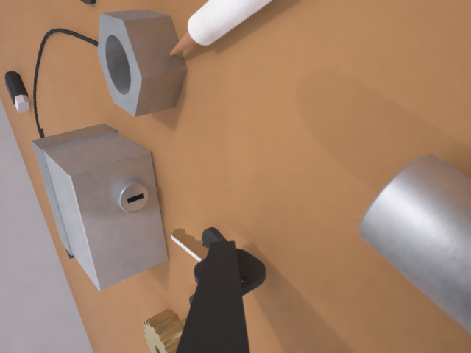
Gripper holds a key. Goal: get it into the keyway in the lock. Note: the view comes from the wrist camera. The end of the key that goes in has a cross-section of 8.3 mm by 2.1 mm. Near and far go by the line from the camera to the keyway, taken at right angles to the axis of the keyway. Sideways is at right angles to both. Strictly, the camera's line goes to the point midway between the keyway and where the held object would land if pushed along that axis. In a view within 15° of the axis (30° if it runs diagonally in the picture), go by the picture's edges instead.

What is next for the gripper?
It's lined up and straight, so slide it straight in.
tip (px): [176, 231]
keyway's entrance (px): [135, 198]
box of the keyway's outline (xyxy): [127, 193, 143, 203]
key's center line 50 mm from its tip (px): [247, 285]
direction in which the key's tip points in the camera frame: [-0.61, -0.29, 0.73]
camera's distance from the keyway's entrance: 21.8 cm
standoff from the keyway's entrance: 44.0 mm
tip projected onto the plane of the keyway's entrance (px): [134, 198]
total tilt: 0°
